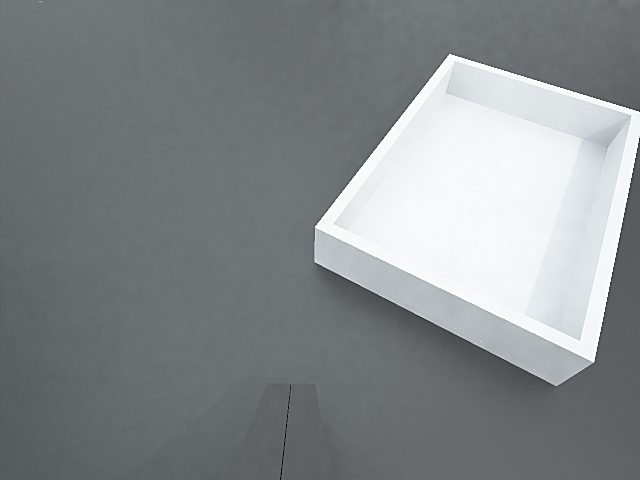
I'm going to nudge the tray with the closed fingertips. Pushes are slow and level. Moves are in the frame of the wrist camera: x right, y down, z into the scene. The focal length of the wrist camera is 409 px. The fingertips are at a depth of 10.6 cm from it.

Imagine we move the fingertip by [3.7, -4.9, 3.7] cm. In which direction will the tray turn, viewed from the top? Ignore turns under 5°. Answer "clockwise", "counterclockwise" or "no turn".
clockwise

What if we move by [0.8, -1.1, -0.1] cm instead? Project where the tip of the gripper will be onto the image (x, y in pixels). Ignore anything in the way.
[323, 365]
